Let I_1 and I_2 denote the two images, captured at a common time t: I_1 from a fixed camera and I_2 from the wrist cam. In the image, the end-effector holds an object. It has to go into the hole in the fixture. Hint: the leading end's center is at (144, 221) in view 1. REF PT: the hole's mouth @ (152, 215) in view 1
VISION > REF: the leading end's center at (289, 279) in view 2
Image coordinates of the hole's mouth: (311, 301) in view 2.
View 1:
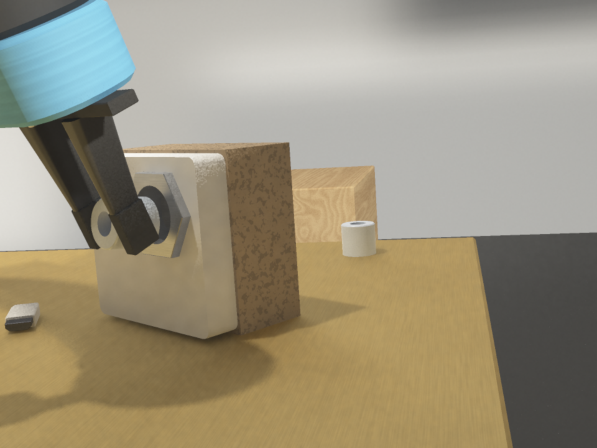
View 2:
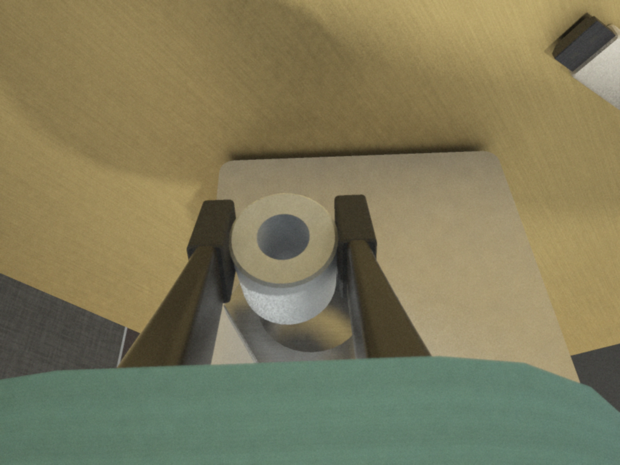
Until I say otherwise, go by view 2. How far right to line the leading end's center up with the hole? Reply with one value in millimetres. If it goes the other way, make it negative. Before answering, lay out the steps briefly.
Leading end at (289, 279), hole at (311, 301)
Gap along the axis ≈ 8.9 mm
Pushed straight in, it lands at (290, 296)
Its miss has a component of 19.9 px left
Scale that way ≈ 3.55 px/mm
Offset = 19.9 / 3.55 = 5.6 mm
=> +5.6

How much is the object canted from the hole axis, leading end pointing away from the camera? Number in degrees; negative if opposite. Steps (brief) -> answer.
Leading end at (289, 279)
20 mm back along its center line: (284, 243)
If it were straight, that would be at (284, 235)
The difference has a component of 7.5 px towards the camera
At about 3.41 px/mm, that's 7.5 / 3.41 = 2.2 mm
Its tail end leans asin(2.2 / 20) = 6° that way, so its leading end points away from the camera
=> +6

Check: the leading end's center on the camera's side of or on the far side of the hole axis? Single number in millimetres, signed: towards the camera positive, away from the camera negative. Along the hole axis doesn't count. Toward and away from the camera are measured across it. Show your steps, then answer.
View 2: leading end at (289, 279), hole at (311, 301)
View 1: leading end at (144, 221), hole at (152, 215)
Let g be the gap along the axis, d the offset away from view 2's camera, and s the offset to the right in view 2
s ≈ -5.6 mm
In view 2 it looks 6.0 mm out along the axis: 0.49 g + 0.87 d + 0.04 s = 6.0
In view 1 it looks 4.3 mm out along the axis: 0.83 g + 0.06 d + 0.56 s = 4.3
Solving: g = 8.8 mm, d = 2.2 mm
=> -2.2
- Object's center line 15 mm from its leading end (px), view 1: (118, 223)
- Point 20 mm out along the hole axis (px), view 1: (119, 220)
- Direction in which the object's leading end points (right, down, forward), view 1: [0.70, -0.04, 0.71]
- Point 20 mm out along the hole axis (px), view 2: (309, 261)
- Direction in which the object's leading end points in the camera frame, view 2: [0.02, 0.51, 0.86]
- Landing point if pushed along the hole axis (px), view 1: (159, 219)
